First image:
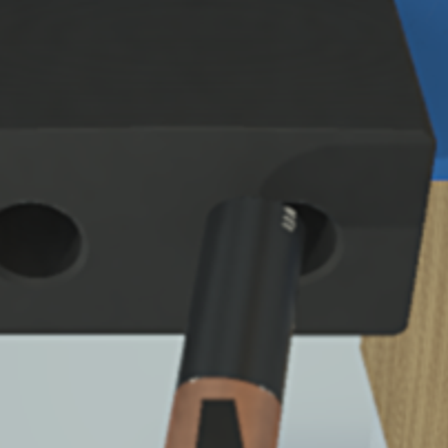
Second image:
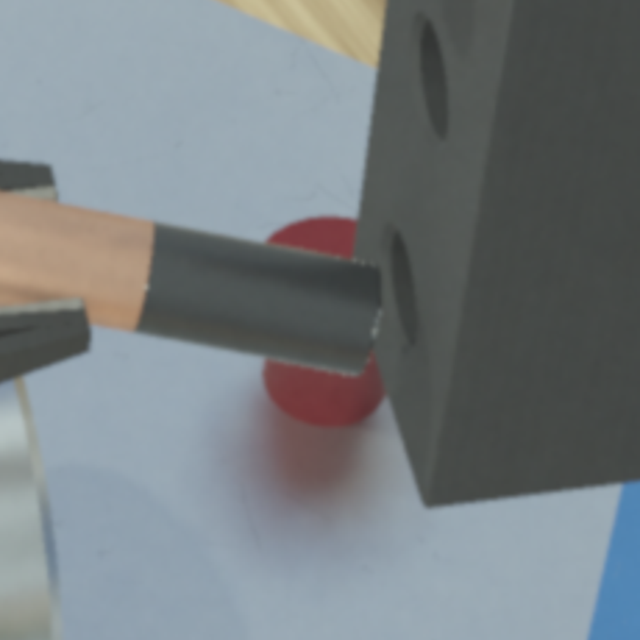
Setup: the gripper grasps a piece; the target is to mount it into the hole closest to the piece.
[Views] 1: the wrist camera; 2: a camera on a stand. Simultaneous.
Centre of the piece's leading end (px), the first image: (255, 225)
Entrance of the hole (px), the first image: (288, 245)
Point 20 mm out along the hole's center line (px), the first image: (296, 335)
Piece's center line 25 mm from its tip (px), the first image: (232, 376)
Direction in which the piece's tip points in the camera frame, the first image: [0.15, -0.86, 0.49]
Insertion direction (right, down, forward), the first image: [0.00, -0.70, 0.71]
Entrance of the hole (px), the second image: (398, 288)
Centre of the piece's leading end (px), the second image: (369, 320)
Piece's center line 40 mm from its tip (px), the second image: (59, 260)
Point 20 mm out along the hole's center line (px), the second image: (247, 306)
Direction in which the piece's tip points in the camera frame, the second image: [0.98, 0.19, 0.01]
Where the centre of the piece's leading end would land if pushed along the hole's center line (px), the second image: (420, 314)
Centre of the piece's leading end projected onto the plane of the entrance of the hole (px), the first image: (254, 198)
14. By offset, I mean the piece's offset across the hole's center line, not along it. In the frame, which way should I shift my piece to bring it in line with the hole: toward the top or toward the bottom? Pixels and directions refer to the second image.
top
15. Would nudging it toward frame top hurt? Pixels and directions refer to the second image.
No
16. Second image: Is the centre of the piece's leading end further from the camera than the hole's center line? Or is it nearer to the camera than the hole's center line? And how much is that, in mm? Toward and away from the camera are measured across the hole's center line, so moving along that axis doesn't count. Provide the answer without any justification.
Nearer, 9.9 mm
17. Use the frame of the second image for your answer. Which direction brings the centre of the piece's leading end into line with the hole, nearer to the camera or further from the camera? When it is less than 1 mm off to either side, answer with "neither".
Further
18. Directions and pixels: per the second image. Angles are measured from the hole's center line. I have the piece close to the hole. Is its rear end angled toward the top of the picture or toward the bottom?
Top
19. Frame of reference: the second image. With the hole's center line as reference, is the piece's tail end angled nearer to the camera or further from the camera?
Further
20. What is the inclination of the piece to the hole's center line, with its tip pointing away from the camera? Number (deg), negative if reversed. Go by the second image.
-3
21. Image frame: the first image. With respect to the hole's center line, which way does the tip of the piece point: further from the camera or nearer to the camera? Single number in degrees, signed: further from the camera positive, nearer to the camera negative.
-15
